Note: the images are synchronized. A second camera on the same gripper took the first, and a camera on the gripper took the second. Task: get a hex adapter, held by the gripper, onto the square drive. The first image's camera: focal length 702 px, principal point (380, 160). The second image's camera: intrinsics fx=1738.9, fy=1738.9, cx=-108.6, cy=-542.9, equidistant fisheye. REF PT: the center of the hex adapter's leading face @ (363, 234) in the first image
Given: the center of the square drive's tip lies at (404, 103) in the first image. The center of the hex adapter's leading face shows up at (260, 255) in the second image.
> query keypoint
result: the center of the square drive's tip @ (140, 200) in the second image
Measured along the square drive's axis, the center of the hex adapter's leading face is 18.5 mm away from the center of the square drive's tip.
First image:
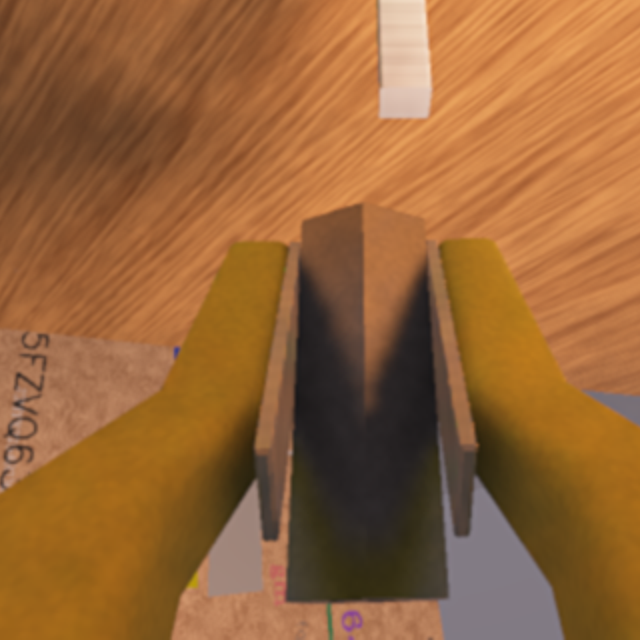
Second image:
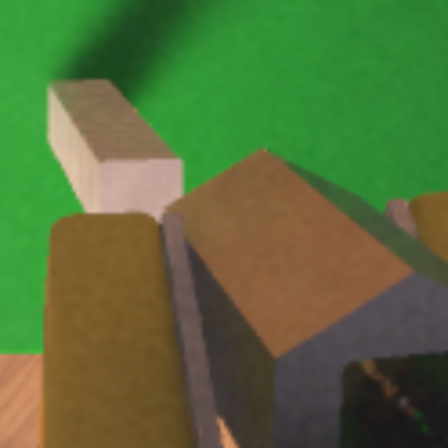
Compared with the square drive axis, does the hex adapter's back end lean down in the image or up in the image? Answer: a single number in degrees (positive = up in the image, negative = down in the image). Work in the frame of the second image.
0

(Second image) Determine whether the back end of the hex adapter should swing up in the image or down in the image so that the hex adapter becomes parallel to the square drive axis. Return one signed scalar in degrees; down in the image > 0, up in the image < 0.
0

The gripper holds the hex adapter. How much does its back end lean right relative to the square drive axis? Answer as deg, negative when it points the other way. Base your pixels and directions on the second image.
0

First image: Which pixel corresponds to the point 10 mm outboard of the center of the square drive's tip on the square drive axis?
(408, 170)

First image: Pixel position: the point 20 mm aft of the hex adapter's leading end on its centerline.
(365, 421)

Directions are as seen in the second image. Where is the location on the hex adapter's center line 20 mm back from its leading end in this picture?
(334, 338)

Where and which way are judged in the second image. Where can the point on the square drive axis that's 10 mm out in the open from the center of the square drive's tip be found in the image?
(160, 228)

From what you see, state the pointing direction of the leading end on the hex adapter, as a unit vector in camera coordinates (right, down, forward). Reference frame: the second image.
[0.00, 0.21, 0.98]

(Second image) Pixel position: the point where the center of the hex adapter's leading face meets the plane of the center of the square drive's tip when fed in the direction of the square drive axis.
(210, 200)

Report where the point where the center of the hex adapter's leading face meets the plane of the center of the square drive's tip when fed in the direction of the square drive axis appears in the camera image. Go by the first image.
(362, 102)
